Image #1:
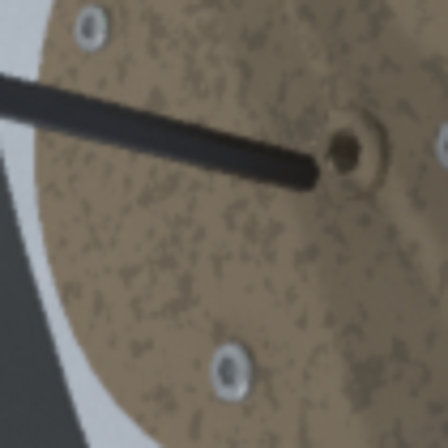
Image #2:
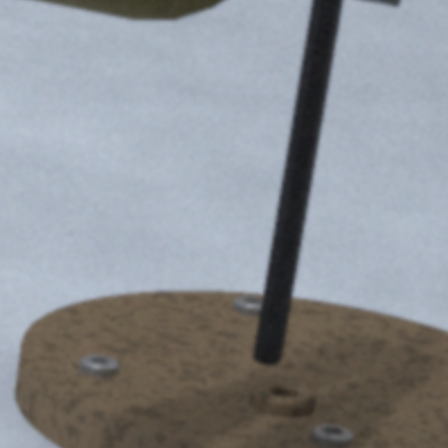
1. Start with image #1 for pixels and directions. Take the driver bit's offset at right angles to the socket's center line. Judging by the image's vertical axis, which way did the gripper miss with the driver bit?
Down

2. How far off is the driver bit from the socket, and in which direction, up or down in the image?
2.4 mm down
